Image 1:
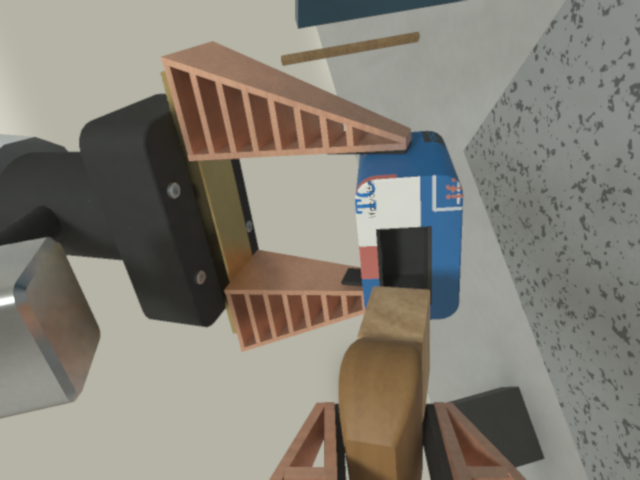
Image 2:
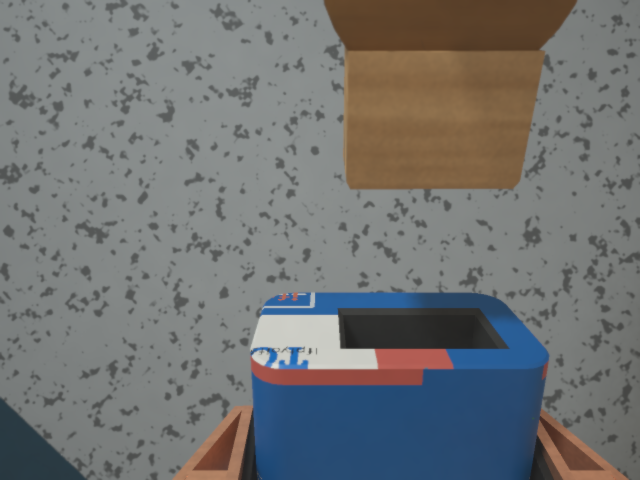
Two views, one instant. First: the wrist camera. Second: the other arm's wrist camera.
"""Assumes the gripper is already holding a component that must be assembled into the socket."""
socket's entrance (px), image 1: [405, 268]
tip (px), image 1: [403, 327]
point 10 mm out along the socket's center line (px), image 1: [406, 288]
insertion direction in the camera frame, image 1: [0.10, -0.51, 0.85]
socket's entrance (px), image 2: [416, 326]
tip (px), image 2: [423, 175]
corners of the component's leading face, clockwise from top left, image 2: [346, 164], [486, 163], [513, 188], [350, 189]
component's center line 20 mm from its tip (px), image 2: [437, 32]
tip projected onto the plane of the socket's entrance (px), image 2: [413, 331]
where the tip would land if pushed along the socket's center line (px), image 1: [399, 266]

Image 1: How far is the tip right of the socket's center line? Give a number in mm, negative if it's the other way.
-2

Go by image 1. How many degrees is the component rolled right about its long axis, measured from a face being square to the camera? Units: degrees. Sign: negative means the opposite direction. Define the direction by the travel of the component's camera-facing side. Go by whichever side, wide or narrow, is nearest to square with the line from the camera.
-10

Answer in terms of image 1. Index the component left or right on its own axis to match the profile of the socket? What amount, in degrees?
0°

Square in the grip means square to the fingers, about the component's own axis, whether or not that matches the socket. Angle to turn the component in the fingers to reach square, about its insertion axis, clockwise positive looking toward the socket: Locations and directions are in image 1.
+7°

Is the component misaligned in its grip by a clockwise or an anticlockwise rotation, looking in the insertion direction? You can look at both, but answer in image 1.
Anticlockwise

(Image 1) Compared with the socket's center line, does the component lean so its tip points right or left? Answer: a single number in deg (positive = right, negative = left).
+10

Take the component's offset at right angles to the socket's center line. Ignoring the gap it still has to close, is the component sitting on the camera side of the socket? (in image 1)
Yes

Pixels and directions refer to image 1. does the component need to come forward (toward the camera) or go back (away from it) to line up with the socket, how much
back, 1 mm

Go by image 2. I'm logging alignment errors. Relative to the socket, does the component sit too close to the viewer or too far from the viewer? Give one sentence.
It sits too close to the viewer.
